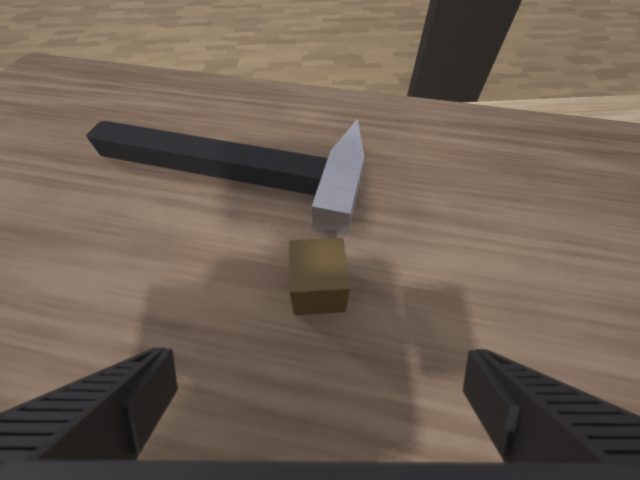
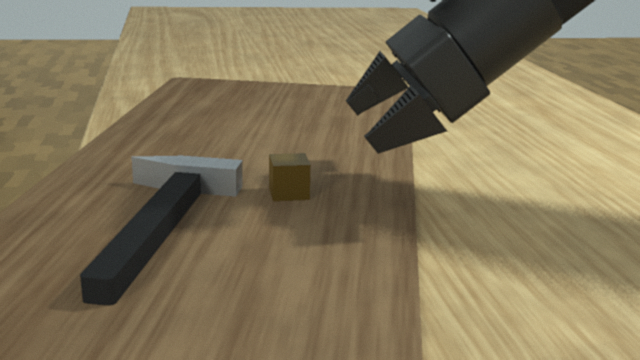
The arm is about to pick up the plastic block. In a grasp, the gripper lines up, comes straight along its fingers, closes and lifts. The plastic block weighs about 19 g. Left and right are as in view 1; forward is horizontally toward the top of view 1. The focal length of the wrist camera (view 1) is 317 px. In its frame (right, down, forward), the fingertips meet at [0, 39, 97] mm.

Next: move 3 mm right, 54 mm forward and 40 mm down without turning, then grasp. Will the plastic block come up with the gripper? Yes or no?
Yes

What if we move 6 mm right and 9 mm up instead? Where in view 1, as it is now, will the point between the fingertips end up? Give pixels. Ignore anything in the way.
[342, 362]
